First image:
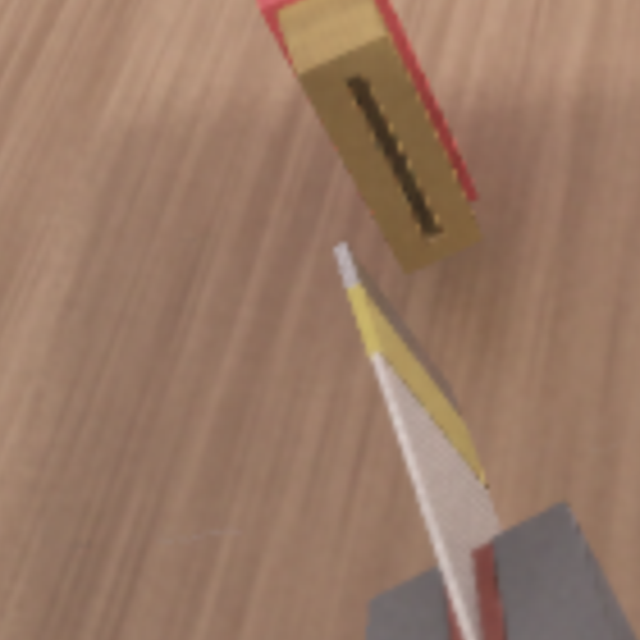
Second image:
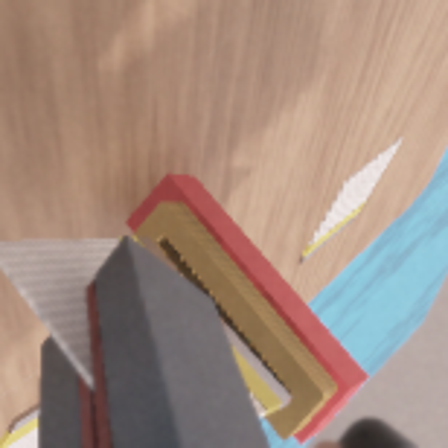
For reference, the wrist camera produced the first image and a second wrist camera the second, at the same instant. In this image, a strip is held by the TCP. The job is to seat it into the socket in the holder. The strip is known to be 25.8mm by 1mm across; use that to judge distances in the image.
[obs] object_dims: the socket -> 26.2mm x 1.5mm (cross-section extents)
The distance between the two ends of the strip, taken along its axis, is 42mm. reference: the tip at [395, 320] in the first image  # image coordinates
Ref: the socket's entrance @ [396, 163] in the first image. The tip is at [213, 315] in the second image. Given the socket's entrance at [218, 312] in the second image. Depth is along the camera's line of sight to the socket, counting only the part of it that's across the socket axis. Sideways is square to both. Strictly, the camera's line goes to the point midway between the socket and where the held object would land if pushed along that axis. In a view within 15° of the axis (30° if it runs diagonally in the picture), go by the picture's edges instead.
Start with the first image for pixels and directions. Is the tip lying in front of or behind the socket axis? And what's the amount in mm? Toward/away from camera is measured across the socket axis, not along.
In front, 2.3 mm

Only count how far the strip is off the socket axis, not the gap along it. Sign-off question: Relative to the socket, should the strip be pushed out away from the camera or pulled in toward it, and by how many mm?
Out away from the camera, 2.3 mm

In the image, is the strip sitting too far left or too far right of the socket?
Left

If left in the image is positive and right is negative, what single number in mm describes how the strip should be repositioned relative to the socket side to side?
-4.9 mm

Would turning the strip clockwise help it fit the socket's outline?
Yes.

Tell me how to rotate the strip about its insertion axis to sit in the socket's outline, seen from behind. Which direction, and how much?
Clockwise, 3.8 degrees
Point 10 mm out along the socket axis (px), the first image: [429, 248]
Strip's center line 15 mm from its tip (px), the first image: [453, 486]
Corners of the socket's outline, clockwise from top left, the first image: [346, 83], [361, 76], [441, 235], [428, 241]
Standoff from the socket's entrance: 17.0 mm
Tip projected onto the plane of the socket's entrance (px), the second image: [252, 305]
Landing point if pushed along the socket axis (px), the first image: [342, 167]
